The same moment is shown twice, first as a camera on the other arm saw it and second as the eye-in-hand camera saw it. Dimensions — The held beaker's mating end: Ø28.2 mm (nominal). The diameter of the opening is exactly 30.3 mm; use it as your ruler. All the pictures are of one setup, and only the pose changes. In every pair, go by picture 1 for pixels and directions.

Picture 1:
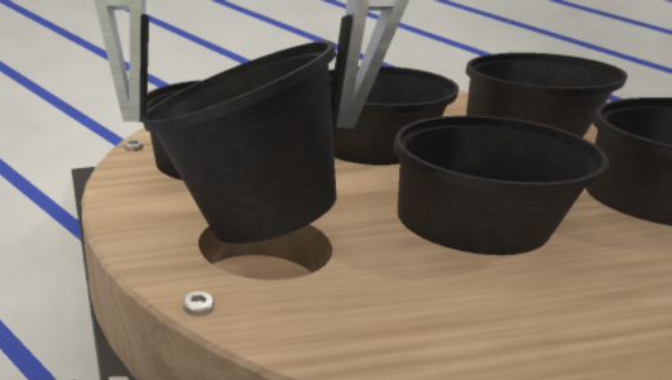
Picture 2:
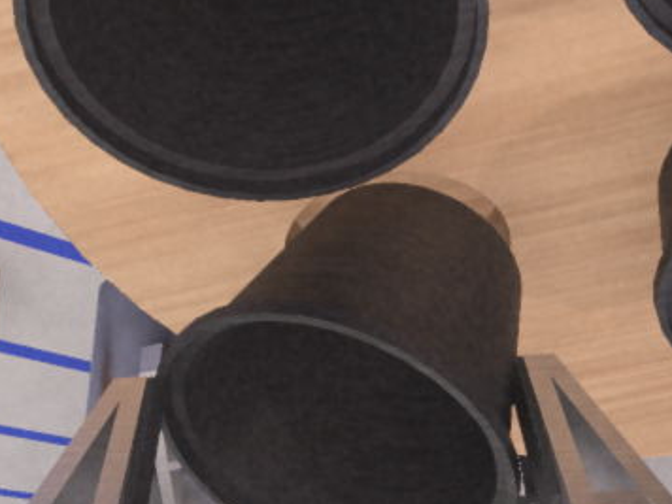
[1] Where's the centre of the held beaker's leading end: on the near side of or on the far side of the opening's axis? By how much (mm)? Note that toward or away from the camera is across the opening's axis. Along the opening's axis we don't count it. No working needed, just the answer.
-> far side, 3 mm
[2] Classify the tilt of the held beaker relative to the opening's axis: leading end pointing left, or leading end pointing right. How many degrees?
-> right, 21°
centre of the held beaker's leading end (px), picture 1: (272, 213)
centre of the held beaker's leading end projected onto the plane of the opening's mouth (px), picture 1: (270, 237)

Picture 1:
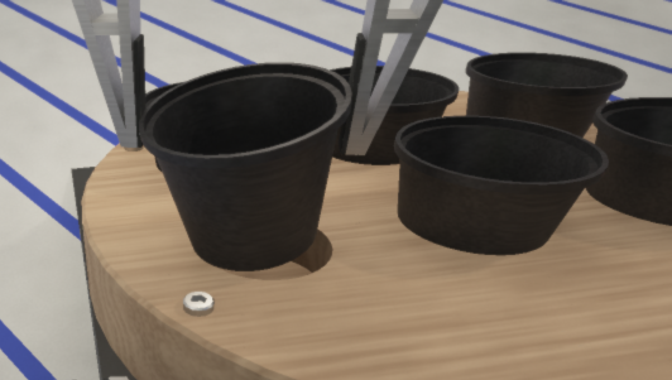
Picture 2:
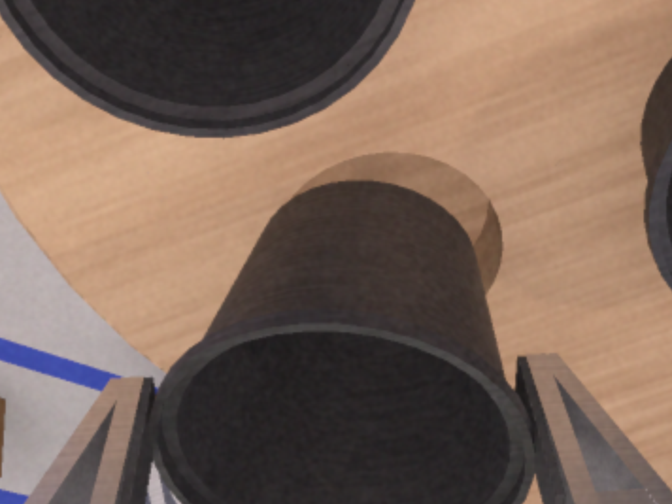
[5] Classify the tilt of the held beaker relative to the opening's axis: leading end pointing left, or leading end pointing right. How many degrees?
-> right, 8°
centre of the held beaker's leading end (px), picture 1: (252, 232)
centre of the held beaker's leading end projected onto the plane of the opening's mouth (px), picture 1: (251, 243)

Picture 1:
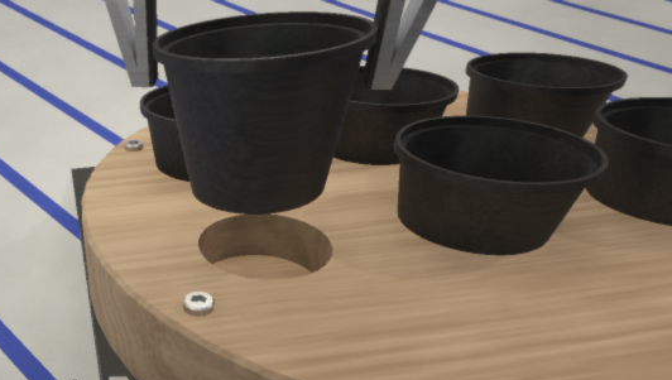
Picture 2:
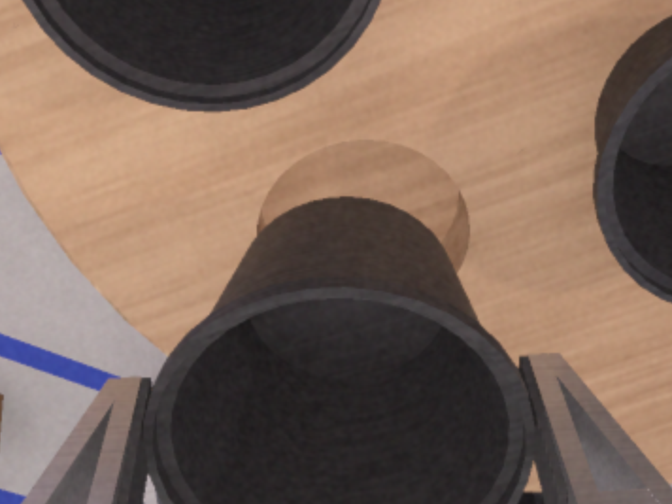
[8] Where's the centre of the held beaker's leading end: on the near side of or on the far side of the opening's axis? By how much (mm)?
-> 0 mm
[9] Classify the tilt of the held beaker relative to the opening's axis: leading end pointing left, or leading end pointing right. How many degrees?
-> right, 3°
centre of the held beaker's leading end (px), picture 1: (256, 184)
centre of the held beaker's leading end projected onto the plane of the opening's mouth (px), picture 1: (251, 242)
